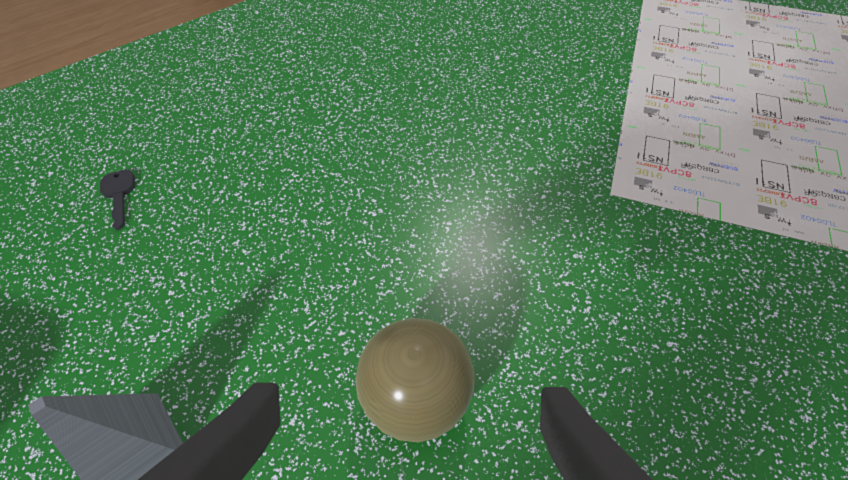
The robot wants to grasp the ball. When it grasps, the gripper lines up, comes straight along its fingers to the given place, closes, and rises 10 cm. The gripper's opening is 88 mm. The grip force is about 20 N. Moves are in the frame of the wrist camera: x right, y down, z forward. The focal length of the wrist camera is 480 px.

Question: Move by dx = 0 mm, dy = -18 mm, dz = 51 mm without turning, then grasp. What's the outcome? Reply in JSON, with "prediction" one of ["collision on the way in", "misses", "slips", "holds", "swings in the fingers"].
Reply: {"prediction": "slips"}

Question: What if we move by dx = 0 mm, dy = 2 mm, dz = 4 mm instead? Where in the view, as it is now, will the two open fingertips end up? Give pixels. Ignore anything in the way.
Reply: (282, 409) and (537, 413)

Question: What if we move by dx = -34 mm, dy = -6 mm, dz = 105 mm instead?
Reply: (274, 329) and (432, 331)

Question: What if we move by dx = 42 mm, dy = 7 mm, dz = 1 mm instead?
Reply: (402, 426) and (663, 430)

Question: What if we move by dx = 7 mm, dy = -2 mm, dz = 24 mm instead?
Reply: (315, 379) and (542, 383)
